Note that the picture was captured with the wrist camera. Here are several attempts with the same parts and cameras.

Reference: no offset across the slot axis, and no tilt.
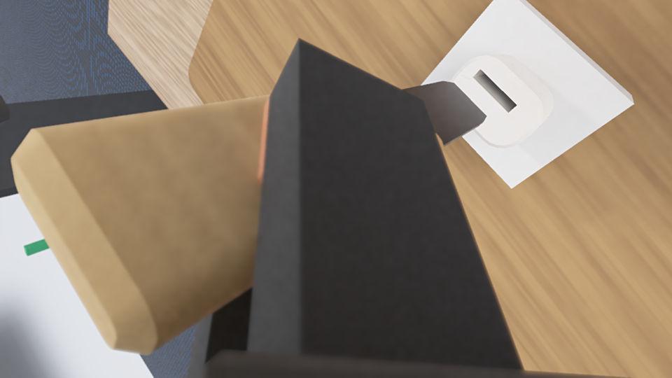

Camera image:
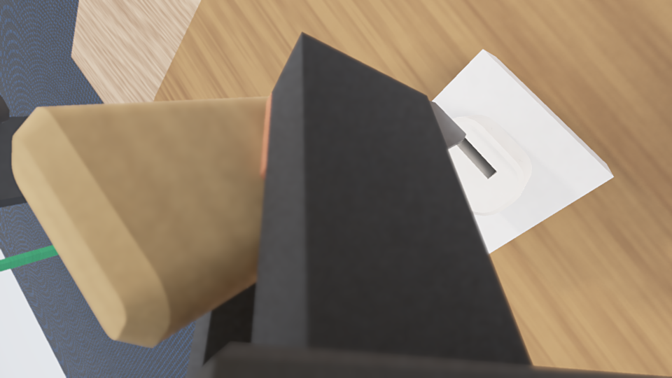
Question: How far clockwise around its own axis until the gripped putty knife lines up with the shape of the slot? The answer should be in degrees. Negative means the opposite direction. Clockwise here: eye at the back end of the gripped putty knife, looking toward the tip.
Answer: +1
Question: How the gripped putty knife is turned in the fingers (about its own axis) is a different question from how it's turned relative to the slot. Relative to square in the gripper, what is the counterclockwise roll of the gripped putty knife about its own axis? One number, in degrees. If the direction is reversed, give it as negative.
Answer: +1
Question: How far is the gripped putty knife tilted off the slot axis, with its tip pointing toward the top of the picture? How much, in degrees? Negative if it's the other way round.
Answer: +2
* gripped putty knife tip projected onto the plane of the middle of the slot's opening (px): [457, 117]
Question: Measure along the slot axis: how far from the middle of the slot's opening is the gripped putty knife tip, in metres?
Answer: Can't tell exactly from nearly end-on: probably 0.004 to 0.018 m. A side view would help.

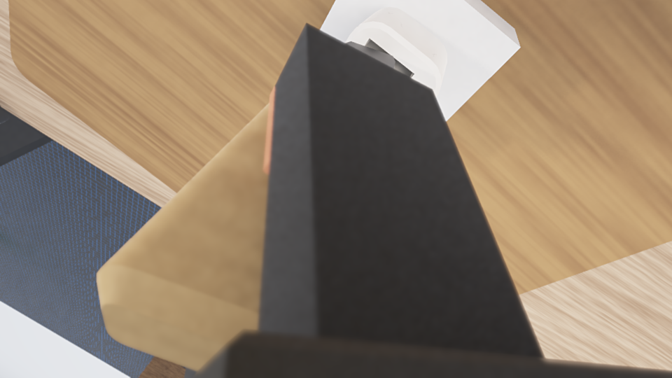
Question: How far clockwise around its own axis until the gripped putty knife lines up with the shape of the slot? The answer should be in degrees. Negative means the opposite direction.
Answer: +17
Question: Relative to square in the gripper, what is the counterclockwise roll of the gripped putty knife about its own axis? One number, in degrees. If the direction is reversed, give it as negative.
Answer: +16
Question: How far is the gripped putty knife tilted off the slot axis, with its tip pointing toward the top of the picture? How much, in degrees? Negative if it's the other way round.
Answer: -3
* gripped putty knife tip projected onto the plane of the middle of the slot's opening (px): [373, 47]
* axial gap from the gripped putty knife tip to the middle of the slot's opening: 0.002 m

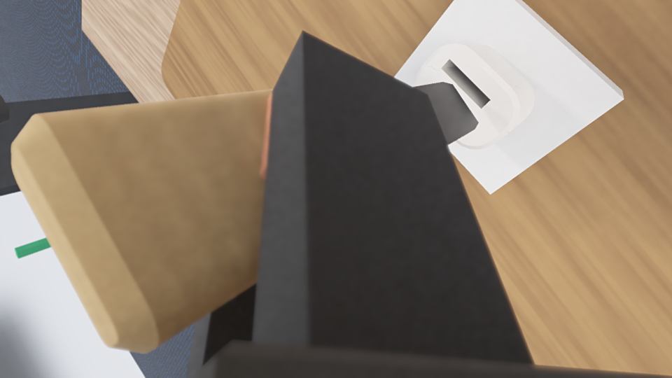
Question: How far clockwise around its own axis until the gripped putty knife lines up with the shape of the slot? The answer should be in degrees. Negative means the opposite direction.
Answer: -10
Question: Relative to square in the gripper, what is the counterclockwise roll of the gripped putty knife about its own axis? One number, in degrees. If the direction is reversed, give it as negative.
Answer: -10
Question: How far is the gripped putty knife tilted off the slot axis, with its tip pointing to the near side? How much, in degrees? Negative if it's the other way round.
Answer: -1
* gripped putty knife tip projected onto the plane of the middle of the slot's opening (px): [471, 101]
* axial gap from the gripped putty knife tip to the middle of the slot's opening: 0.007 m

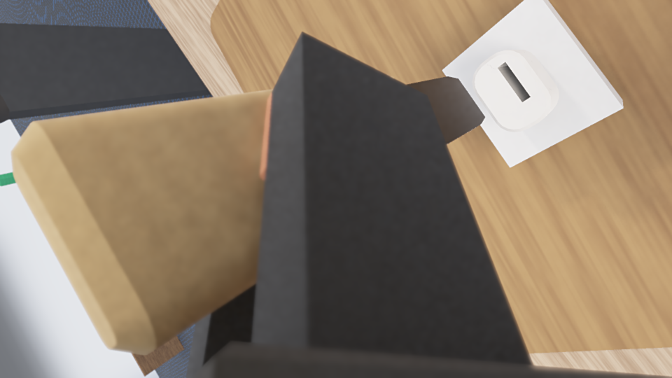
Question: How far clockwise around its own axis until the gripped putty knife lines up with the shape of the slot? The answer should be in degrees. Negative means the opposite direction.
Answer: 0
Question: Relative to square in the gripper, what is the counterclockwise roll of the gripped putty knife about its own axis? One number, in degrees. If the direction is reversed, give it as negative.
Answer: -9
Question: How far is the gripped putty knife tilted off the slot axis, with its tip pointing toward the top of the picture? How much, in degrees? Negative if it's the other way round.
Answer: 0
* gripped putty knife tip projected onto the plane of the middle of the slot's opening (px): [514, 82]
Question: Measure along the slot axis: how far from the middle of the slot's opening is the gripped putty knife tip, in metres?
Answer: Can't tell exactly from nearly end-on: probably 0.054 to 0.073 m. A side view would help.
